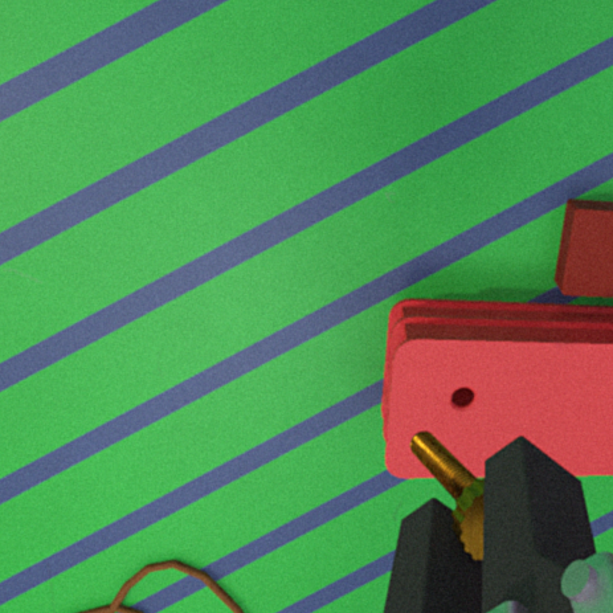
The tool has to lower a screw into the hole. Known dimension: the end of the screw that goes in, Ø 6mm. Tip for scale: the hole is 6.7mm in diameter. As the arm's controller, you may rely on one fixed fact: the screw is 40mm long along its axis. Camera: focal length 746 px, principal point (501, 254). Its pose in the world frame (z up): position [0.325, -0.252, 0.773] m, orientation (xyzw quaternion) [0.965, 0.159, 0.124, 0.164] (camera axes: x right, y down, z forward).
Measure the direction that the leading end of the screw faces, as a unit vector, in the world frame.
[-0.16, -0.29, -0.94]

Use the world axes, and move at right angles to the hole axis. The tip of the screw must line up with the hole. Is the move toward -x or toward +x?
+x

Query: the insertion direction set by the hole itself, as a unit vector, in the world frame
[0.00, 0.00, -1.00]

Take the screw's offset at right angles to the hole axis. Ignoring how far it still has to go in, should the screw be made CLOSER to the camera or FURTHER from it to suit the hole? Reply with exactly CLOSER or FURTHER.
FURTHER

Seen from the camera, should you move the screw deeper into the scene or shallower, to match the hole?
Deeper

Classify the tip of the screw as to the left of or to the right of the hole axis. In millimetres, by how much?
12 mm left

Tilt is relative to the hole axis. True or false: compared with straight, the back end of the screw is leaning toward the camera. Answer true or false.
true

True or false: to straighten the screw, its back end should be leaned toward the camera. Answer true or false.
false

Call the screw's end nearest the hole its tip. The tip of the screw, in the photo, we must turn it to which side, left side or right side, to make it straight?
right

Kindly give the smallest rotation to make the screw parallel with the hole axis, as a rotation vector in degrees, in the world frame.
[17, -9, 0]

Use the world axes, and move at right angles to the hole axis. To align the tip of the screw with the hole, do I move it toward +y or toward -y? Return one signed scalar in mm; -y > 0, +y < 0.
9
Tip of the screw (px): (422, 443)
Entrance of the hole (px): (463, 399)
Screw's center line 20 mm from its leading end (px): (455, 478)
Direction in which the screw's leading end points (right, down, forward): [-0.43, -0.12, 0.90]
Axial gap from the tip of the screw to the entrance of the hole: 40 mm
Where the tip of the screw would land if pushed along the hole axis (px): (408, 357)
